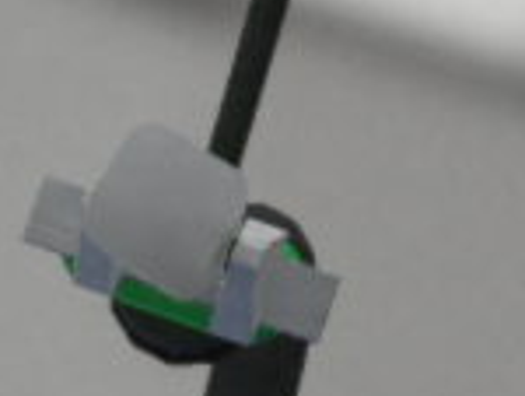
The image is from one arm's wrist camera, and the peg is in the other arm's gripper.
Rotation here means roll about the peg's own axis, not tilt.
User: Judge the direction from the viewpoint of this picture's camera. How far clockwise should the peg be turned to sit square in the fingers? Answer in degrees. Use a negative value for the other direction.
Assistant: -12

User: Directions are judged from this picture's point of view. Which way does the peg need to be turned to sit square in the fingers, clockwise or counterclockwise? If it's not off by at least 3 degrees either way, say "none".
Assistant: counterclockwise

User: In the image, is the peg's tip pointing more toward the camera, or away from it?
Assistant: toward
